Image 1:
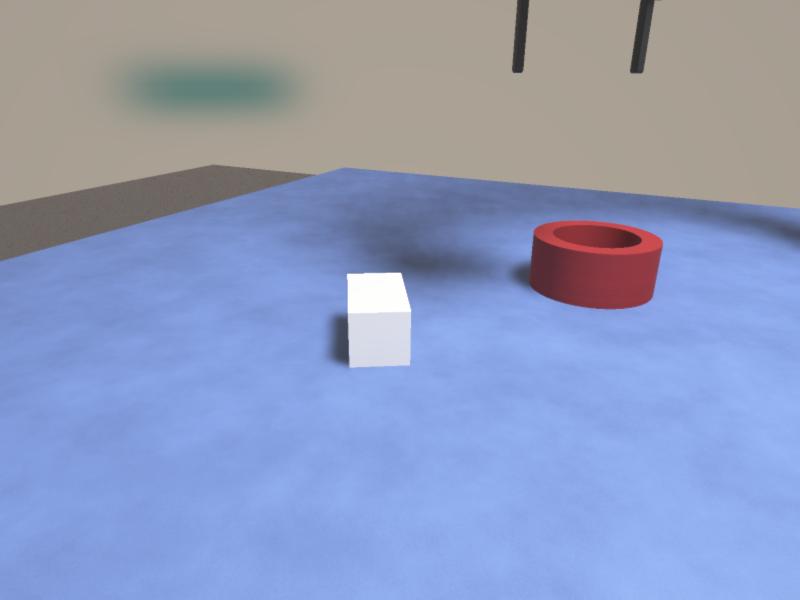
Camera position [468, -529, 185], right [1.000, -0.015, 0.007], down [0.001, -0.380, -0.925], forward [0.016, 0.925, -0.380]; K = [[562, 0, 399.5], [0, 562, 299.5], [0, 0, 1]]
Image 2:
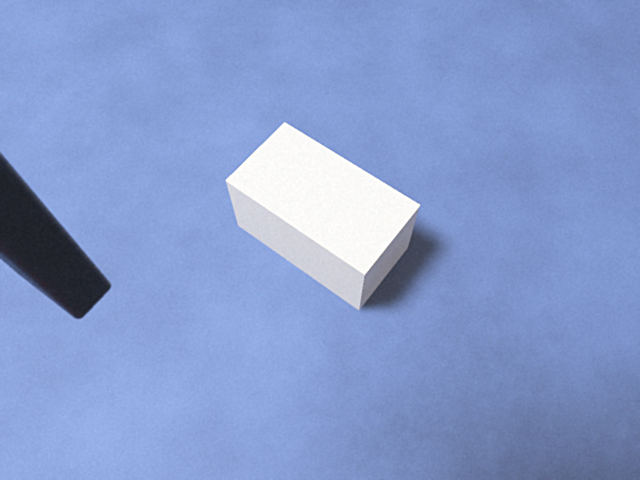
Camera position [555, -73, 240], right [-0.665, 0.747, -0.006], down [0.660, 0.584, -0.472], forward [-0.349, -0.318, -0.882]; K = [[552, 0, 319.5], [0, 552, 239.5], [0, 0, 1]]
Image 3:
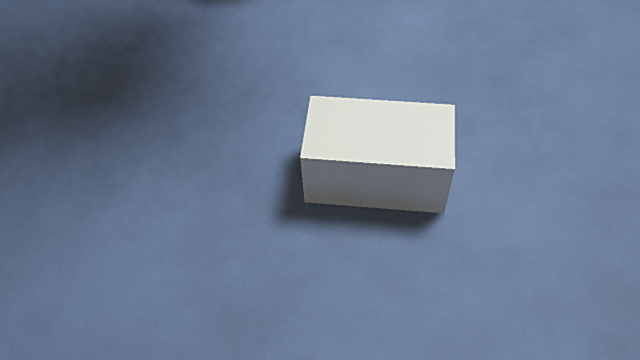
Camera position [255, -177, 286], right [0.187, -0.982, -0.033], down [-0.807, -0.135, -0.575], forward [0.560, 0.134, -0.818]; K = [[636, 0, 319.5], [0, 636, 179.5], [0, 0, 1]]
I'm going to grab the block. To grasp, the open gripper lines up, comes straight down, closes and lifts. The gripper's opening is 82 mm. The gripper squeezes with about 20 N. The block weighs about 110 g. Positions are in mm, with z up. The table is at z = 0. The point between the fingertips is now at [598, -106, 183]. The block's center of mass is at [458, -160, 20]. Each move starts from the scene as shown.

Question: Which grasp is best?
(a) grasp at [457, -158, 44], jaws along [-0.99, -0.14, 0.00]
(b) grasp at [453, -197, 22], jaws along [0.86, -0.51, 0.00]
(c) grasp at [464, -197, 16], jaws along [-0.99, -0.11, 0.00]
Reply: (c)
